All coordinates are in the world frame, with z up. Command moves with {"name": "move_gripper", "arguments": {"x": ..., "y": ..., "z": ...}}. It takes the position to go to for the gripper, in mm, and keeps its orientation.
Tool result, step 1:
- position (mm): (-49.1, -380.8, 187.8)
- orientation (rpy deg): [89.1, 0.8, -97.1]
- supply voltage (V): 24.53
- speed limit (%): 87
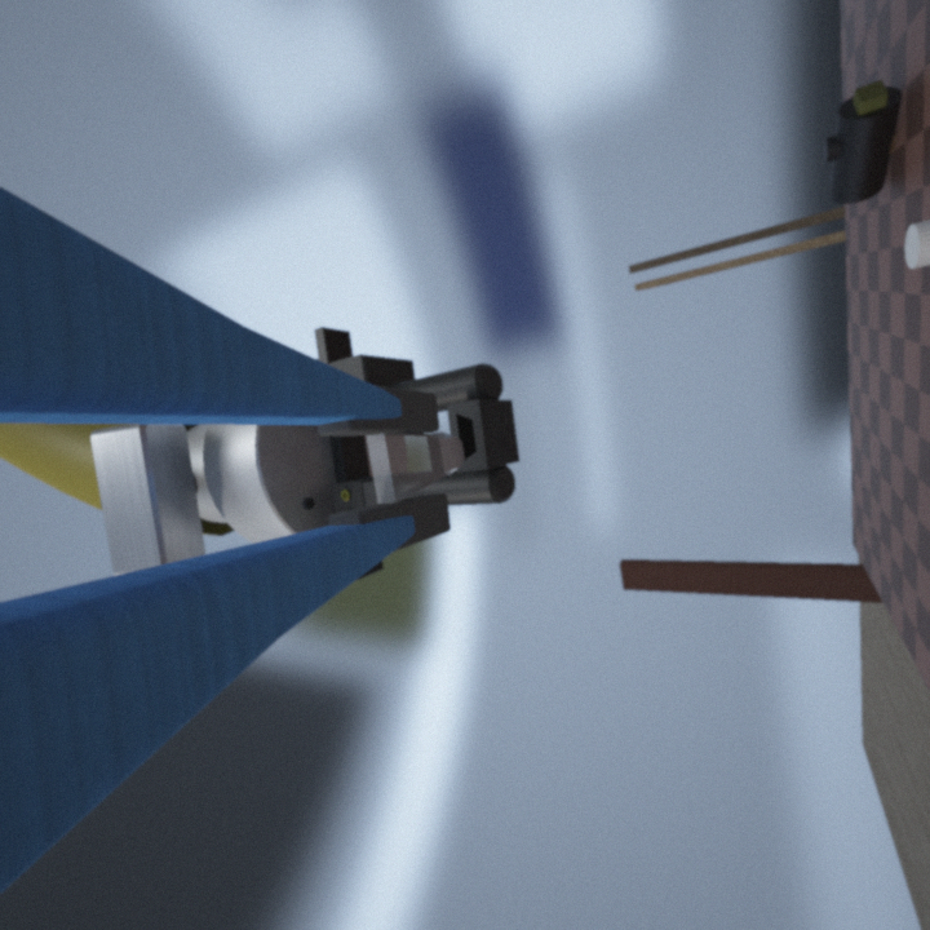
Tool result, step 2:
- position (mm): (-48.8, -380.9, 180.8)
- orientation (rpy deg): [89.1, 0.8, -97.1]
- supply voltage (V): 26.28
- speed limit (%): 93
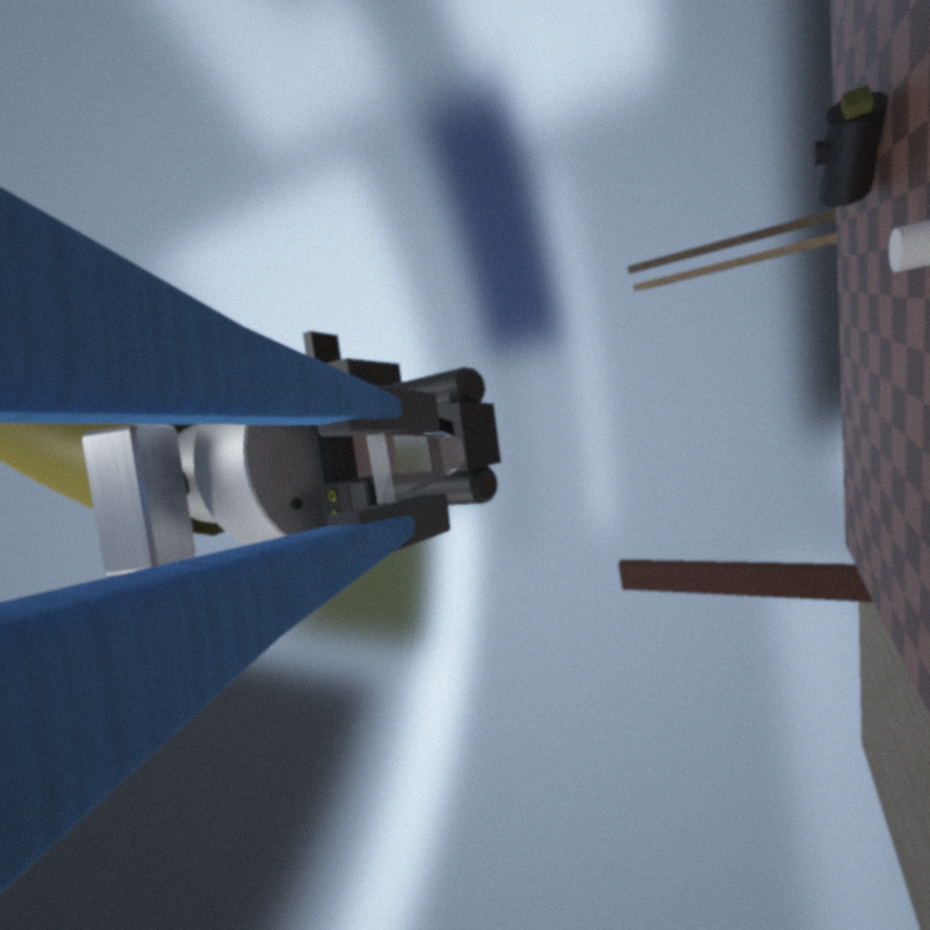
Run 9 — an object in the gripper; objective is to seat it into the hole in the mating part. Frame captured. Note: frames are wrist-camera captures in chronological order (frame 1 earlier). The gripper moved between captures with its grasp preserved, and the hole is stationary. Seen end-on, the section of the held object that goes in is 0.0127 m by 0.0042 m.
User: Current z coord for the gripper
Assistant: 180.8
